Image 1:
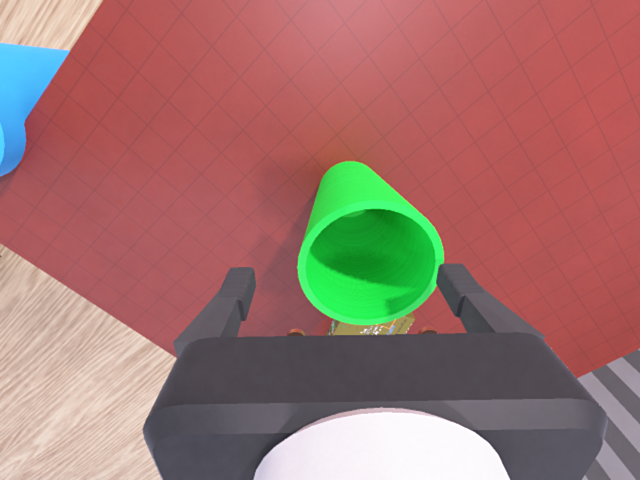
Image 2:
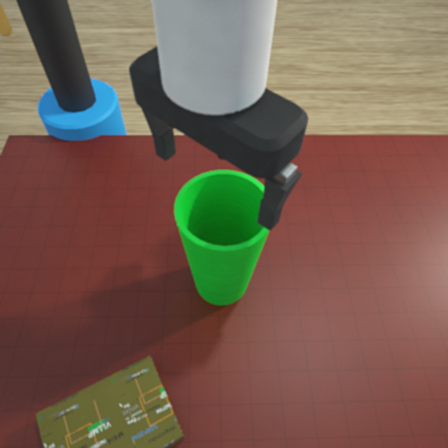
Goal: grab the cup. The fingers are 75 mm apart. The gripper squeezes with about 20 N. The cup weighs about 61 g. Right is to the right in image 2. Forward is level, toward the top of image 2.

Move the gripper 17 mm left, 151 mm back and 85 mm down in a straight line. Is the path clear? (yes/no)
yes
